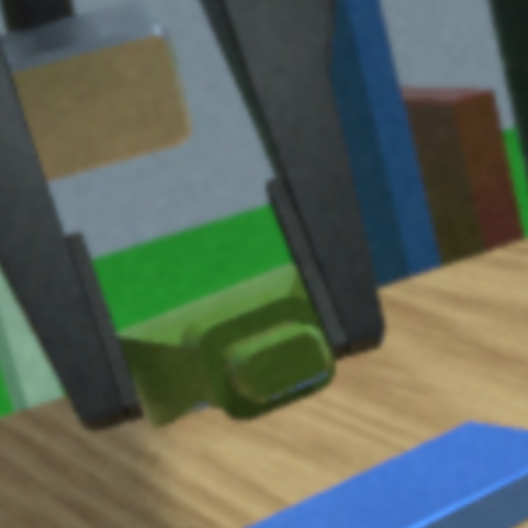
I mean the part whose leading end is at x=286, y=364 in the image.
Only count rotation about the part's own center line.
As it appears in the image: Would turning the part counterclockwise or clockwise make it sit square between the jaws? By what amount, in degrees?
5.9 degrees clockwise
